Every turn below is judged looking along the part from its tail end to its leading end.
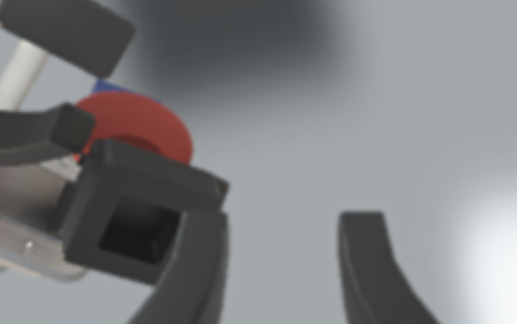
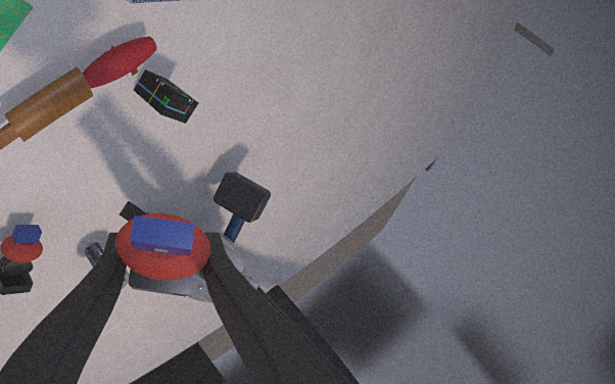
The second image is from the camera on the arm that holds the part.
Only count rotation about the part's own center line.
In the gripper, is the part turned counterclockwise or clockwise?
clockwise

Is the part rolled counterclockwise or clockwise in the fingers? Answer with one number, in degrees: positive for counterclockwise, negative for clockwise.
-8
